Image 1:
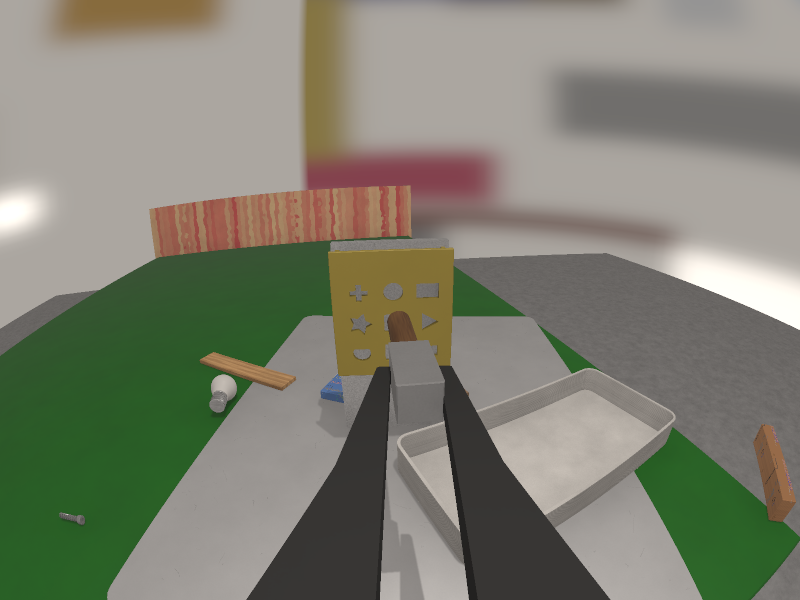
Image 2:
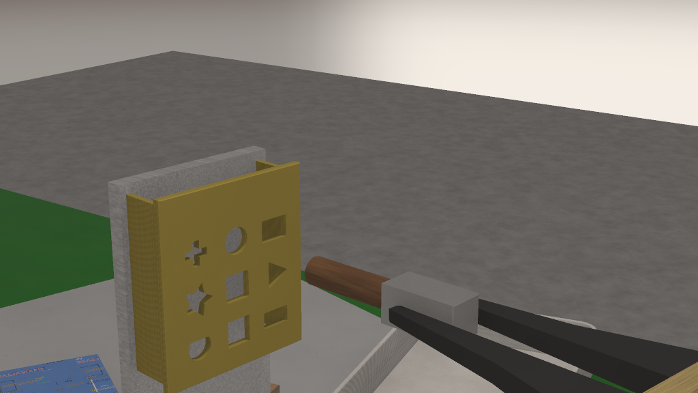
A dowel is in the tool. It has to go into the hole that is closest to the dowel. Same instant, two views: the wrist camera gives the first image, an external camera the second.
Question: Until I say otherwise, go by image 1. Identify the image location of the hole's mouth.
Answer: (393, 292)
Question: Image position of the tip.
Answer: (398, 321)
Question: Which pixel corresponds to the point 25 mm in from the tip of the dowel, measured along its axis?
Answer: (403, 340)
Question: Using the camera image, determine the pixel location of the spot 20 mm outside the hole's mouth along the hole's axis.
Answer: (394, 301)
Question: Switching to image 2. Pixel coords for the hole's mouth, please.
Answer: (236, 240)
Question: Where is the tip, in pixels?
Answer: (314, 270)
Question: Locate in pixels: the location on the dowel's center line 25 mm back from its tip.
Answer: (357, 284)
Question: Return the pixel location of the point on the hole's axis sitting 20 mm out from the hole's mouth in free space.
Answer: (264, 251)
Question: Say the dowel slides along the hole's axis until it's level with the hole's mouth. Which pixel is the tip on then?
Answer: (237, 242)
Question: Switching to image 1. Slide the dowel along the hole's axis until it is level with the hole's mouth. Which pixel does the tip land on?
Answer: (394, 293)
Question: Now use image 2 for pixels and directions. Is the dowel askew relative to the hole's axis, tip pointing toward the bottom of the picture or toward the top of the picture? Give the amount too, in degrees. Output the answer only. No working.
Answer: 1 deg down
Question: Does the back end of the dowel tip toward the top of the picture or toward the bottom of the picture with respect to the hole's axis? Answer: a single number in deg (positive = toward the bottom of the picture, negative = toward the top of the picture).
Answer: -1
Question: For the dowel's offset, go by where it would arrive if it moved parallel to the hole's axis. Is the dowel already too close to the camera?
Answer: No
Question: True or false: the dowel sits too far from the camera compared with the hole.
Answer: True
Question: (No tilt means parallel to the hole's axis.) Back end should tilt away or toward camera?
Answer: toward
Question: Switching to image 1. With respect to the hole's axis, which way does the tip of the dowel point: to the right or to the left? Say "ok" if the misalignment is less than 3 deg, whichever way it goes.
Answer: ok
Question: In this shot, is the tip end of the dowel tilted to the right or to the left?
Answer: It's tilted to the left.
